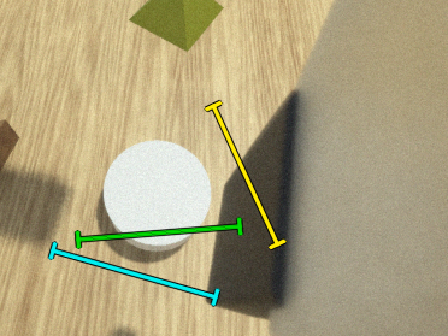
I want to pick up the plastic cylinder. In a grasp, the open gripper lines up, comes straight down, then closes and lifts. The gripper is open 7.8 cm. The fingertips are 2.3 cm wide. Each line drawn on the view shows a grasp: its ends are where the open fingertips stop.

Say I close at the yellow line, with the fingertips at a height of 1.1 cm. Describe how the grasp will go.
The fingers miss it, and close on air.
